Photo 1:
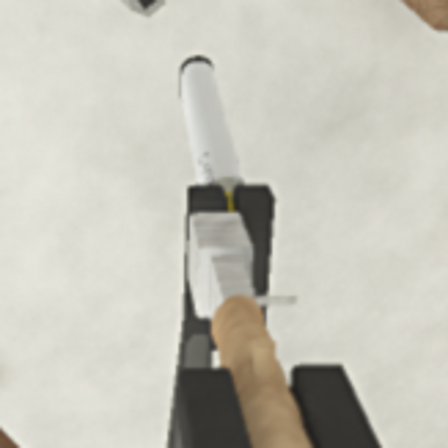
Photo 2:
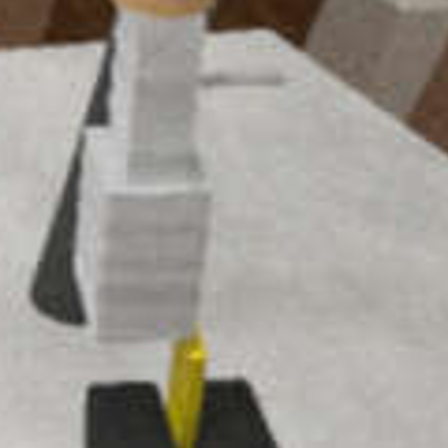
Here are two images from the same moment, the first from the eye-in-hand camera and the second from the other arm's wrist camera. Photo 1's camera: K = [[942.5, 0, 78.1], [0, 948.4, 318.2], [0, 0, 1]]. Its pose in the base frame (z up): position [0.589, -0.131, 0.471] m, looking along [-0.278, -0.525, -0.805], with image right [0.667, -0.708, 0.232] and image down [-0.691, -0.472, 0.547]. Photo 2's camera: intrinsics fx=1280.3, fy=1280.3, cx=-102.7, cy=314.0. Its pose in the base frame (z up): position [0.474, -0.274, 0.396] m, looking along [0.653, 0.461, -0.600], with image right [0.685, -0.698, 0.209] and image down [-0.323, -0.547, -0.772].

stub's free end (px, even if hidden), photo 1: x=238, y=259
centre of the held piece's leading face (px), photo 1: x=213, y=245
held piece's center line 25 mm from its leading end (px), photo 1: x=233, y=311
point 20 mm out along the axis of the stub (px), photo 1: x=252, y=321
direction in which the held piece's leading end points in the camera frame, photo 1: [-0.01, -0.49, 0.87]
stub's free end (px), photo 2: x=191, y=333
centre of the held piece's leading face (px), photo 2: x=131, y=302
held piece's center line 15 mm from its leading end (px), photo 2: x=145, y=156
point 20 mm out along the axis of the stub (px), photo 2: x=216, y=143
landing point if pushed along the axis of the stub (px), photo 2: x=130, y=310
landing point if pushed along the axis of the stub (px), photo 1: x=212, y=243
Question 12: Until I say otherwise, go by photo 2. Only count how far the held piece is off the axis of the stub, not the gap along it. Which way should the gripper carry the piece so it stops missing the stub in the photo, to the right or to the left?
It should carry it to the right.
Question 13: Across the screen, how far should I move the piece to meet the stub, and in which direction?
6 mm to the right
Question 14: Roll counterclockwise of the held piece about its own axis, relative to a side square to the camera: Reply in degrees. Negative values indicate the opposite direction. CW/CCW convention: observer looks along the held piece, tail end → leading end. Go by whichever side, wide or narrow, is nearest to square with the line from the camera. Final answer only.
12
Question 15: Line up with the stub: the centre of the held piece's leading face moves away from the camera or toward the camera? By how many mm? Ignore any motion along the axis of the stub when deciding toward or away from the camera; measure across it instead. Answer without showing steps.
toward, 2 mm
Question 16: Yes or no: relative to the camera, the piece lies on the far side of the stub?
Yes
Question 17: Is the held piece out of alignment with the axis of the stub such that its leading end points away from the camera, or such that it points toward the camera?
toward
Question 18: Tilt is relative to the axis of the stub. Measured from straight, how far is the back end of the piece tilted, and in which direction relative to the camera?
6°, away from the camera
